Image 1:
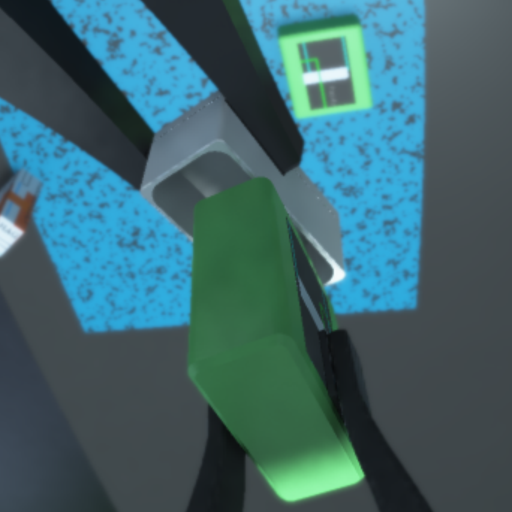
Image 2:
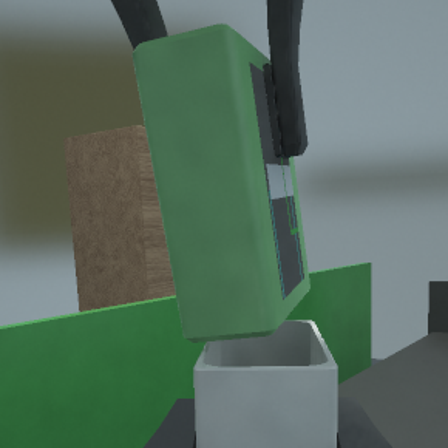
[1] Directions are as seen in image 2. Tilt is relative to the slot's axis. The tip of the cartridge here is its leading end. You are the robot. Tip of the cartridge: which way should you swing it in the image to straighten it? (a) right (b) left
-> b

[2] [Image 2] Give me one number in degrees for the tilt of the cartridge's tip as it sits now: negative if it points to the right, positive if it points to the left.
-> -7.7°

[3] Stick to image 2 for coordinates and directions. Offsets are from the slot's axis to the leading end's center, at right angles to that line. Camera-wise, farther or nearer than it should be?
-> Farther

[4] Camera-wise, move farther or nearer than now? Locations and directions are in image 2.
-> Nearer

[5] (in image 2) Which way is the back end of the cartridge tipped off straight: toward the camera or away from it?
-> The back end is tipped toward the camera.

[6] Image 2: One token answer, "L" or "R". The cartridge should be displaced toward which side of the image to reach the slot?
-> R

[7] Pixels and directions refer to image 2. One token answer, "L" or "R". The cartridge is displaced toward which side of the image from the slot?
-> L

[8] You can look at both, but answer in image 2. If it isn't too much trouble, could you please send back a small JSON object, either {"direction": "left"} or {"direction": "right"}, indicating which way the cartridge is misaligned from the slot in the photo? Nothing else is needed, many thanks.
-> {"direction": "left"}
